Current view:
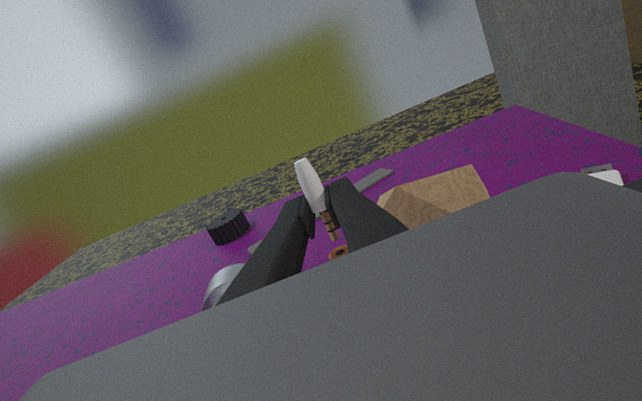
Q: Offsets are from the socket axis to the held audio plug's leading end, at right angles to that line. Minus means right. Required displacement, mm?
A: 0.8 mm
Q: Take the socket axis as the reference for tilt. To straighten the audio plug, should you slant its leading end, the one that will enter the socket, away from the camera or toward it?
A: away
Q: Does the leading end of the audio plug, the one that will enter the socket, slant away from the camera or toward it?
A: toward
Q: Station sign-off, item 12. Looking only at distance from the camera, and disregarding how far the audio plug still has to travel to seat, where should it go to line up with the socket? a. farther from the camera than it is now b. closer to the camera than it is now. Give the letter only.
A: b
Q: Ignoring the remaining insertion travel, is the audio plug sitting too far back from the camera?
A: Yes.
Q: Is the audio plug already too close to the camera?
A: No
